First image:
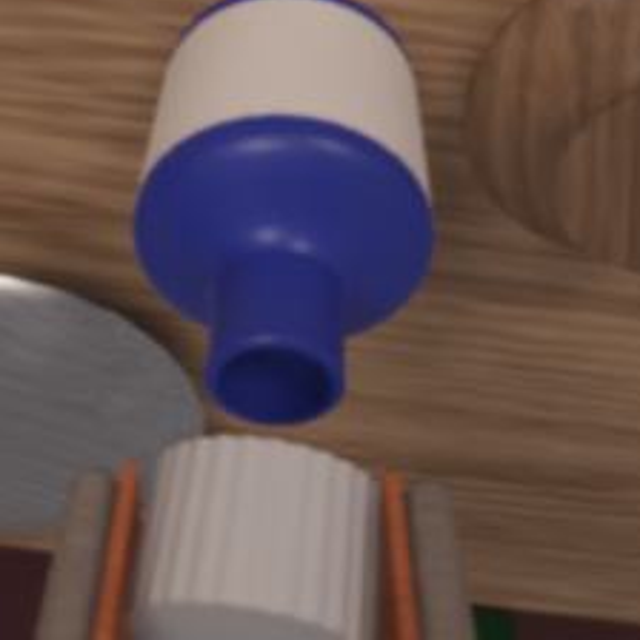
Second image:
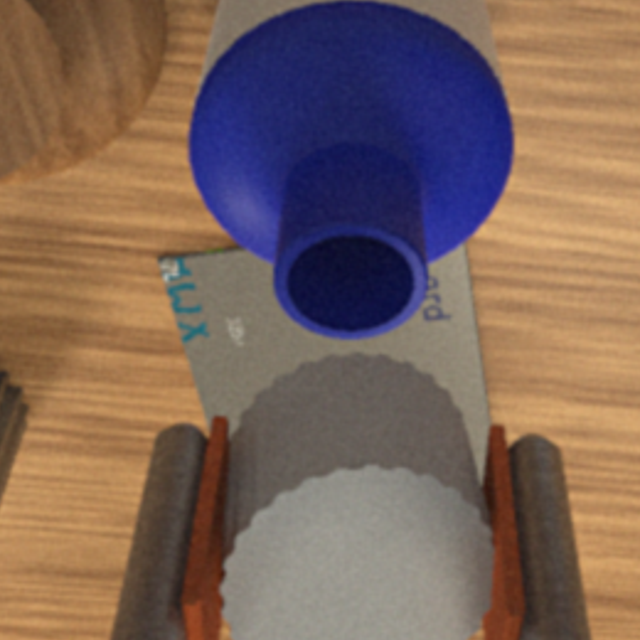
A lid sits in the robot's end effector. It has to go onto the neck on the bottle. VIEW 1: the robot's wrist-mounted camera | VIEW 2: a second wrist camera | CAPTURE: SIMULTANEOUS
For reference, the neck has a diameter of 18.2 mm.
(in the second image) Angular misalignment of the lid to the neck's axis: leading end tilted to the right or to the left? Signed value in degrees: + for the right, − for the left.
-5

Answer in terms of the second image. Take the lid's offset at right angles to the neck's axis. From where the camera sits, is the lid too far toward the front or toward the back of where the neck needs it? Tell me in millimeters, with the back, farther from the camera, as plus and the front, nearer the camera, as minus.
+6.6 mm

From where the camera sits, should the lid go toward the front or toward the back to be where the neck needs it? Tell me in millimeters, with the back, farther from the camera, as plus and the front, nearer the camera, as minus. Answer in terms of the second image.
-6.6 mm

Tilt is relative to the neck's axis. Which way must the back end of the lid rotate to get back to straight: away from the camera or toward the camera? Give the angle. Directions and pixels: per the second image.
Away from the camera, 10°

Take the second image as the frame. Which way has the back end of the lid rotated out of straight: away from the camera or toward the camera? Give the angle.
Toward the camera, 10°

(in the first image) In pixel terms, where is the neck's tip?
x=274, y=385

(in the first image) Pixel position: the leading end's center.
x=268, y=486

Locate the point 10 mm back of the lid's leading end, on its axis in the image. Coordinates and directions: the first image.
x=255, y=593

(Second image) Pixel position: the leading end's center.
x=349, y=457

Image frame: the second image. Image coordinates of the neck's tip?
x=350, y=284

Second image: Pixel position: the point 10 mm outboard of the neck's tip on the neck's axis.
x=350, y=356

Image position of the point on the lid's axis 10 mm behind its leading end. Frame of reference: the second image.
x=357, y=542

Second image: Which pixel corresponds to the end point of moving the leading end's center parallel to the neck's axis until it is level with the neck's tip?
x=349, y=326

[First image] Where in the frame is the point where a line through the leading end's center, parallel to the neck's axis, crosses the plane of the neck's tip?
x=275, y=352

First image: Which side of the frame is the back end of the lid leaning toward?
Left
